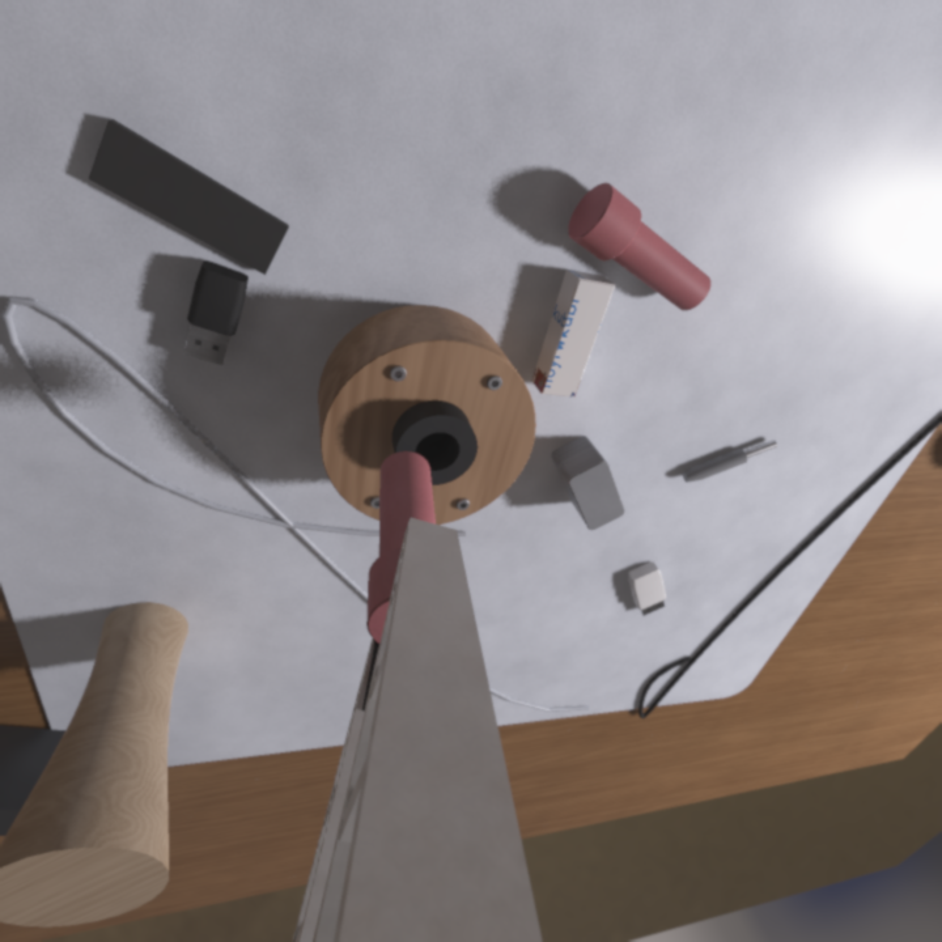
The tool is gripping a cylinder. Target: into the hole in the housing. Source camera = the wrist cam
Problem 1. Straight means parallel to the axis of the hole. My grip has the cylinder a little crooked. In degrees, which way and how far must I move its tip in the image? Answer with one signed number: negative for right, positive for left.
7°
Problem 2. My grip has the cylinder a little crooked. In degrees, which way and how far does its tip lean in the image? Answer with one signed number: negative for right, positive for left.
-7°
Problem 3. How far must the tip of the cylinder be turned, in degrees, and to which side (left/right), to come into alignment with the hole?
7 degrees, left
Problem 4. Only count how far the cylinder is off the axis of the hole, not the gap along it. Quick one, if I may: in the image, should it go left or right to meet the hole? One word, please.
right
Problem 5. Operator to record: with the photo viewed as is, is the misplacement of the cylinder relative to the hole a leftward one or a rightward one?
Leftward
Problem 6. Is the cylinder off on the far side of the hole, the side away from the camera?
No
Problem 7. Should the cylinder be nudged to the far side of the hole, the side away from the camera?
Yes
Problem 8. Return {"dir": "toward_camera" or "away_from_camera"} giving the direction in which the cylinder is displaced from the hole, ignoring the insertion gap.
{"dir": "toward_camera"}
